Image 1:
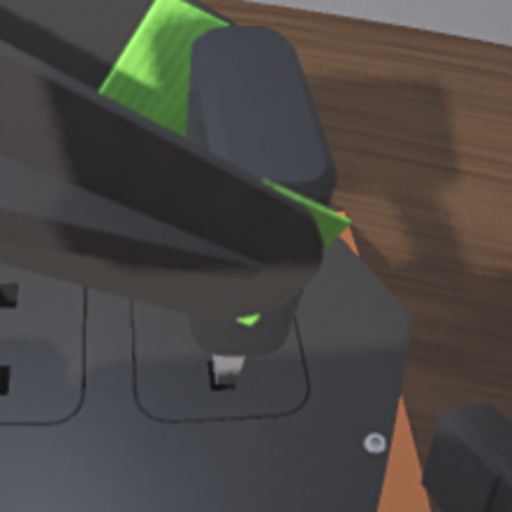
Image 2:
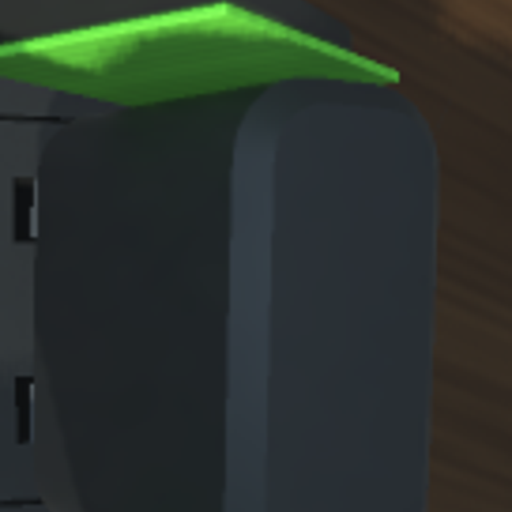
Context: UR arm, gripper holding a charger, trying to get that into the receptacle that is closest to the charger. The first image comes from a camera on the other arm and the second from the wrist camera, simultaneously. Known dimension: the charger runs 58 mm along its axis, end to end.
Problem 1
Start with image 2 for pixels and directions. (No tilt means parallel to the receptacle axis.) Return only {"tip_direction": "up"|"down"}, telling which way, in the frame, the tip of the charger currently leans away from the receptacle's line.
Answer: {"tip_direction": "up"}
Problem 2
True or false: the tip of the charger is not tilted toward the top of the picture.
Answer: False
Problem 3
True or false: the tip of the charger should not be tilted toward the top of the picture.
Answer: True
